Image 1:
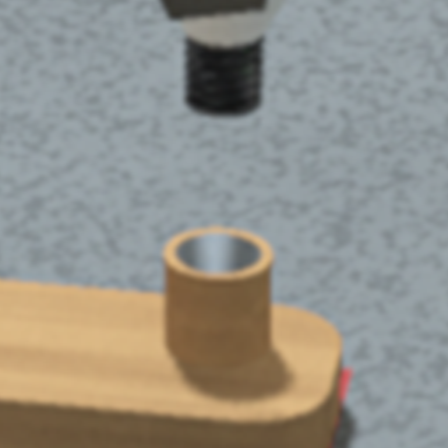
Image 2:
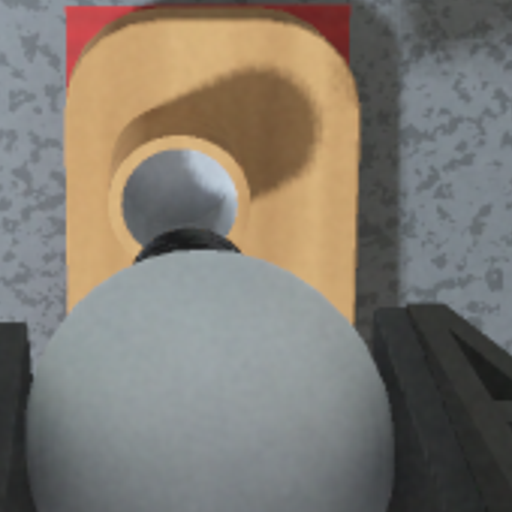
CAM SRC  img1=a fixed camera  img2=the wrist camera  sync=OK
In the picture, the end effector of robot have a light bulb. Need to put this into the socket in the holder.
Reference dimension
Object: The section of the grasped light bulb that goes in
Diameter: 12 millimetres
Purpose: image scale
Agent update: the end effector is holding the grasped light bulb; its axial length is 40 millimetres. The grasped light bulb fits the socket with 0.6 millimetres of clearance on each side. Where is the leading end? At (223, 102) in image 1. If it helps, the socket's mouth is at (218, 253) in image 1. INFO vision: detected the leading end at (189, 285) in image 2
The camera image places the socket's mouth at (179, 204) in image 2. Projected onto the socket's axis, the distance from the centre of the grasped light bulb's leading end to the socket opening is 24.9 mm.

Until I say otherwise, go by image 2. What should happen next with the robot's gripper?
It's lined up and straight, so guide it straight in.
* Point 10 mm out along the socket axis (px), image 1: (219, 193)
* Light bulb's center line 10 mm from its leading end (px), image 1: (224, 40)
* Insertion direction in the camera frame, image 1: [-0.06, 0.83, 0.55]
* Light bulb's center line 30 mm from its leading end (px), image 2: (209, 458)
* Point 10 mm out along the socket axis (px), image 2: (182, 234)
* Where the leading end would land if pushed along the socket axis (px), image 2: (178, 201)
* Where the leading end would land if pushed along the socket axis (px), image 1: (221, 253)
